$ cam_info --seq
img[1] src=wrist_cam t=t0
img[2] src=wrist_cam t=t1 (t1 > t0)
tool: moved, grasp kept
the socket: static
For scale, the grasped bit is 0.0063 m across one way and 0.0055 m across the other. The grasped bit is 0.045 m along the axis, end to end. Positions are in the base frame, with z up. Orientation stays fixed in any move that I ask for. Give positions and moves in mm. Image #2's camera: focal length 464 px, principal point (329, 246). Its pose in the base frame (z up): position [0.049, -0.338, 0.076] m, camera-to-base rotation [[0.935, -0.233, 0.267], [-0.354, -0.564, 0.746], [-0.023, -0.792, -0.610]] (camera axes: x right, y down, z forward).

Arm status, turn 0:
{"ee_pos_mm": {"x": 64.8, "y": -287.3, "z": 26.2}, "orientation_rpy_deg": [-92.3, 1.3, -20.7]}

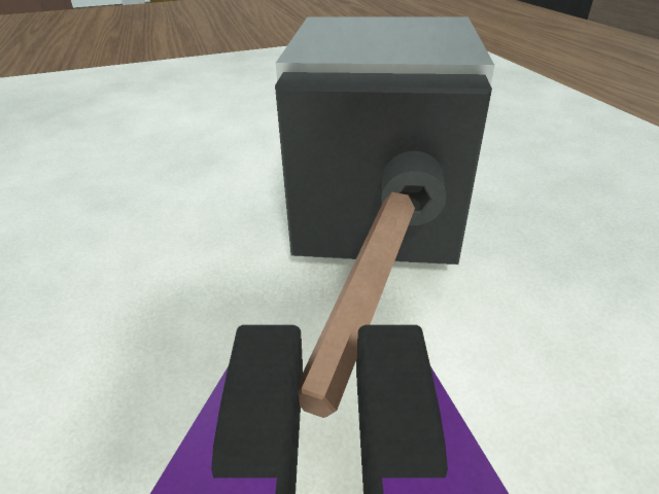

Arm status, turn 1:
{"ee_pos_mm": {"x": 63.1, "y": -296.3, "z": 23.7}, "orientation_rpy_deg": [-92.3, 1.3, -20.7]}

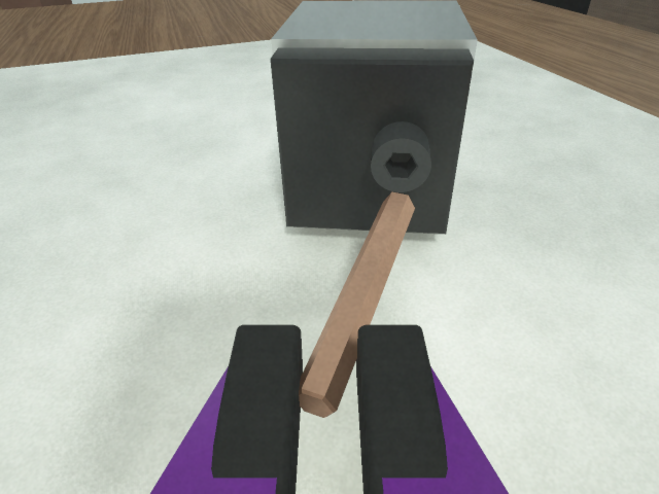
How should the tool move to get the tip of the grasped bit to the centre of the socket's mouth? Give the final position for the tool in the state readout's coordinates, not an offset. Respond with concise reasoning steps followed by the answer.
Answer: Now at {"x": 63.1, "y": -296.3, "z": 23.7}
Move by {"x": 4.9, "y": 9.2, "z": 2.6}
x: 63.1 + 4.9 = 68.0
y: -296.3 + 9.2 = -287.1
z: 23.7 + 2.6 = 26.3
So: {"x": 68.0, "y": -287.1, "z": 26.3}
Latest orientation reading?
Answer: [-92.3, 1.3, -20.7]
